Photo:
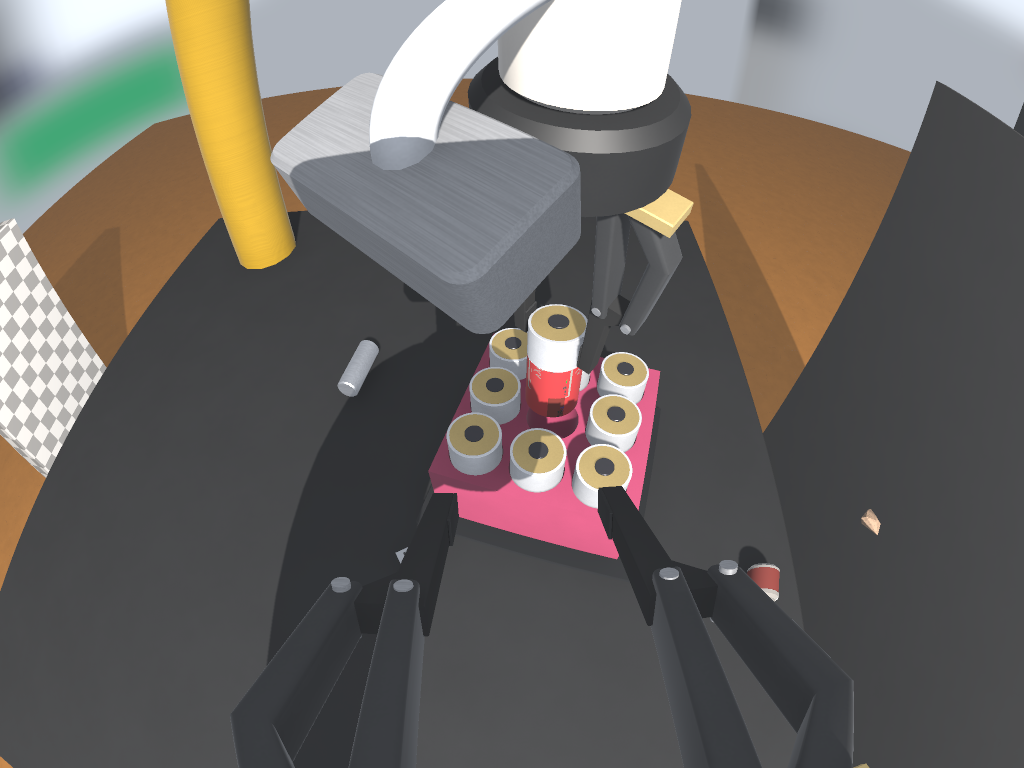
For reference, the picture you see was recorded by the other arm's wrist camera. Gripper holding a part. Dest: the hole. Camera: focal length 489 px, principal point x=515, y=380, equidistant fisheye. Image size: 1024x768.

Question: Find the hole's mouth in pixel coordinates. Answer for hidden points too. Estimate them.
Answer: x=552, y=417
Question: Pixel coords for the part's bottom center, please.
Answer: x=551, y=397
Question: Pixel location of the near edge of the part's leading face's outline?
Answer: x=549, y=417
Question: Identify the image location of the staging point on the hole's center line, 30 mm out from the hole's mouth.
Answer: x=556, y=388
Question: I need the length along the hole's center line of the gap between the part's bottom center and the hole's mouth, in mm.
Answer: 19.8
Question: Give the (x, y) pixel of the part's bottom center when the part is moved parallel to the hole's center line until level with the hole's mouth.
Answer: x=549, y=416
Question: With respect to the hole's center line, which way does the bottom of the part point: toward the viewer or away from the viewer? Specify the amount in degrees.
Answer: 2.6° toward
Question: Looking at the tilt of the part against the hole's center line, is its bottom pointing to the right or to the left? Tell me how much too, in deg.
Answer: 0.4° right
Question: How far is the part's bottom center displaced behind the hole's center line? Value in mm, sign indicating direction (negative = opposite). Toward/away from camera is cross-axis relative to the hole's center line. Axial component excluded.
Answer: +1.2
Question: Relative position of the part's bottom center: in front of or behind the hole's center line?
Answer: behind
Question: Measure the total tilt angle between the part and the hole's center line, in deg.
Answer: 2.7
